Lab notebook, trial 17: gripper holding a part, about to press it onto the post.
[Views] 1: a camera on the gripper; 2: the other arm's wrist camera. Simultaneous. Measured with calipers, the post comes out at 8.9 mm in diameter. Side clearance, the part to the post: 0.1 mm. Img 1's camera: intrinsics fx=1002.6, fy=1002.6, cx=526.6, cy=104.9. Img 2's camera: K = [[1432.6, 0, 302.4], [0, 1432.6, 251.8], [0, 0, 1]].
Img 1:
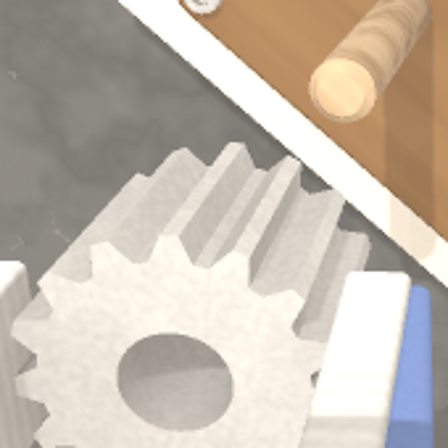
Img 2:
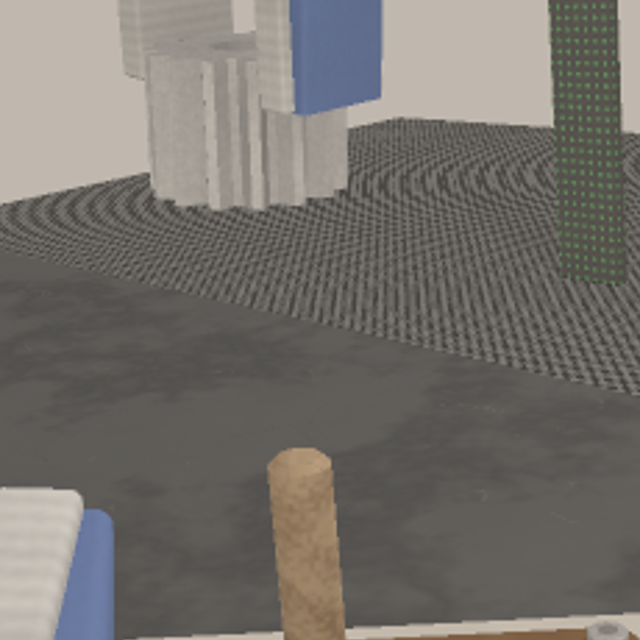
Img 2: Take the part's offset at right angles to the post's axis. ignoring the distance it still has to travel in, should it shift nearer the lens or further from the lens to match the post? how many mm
further from the lens, 2.6 mm
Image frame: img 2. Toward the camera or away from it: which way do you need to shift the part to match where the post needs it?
Away
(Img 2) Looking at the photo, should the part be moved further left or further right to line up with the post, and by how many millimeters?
Further right, 3.1 mm
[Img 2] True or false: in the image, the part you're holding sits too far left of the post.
True
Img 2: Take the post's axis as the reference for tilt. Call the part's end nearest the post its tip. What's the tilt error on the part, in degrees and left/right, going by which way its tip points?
3° left
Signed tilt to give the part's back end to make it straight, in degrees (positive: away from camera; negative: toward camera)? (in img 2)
+4°
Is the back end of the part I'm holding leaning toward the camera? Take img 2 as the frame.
Yes.
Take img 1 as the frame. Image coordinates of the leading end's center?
[238, 268]
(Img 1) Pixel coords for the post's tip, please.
[340, 94]
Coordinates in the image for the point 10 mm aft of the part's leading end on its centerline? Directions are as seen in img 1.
[207, 325]
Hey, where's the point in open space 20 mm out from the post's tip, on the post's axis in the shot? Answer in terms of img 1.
[294, 152]
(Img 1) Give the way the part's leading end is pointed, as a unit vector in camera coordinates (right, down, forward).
[0.00, -0.34, 0.94]
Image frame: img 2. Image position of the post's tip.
[298, 455]
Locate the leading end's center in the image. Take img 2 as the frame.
[250, 185]
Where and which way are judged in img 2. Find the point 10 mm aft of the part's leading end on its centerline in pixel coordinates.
[247, 110]
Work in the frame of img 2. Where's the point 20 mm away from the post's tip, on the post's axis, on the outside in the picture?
[286, 318]
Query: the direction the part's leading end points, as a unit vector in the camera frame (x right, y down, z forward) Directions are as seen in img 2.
[0.03, 0.96, 0.29]
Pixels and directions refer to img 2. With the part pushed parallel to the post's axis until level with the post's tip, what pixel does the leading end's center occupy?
[276, 464]
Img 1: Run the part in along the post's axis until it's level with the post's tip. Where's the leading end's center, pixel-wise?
[342, 123]
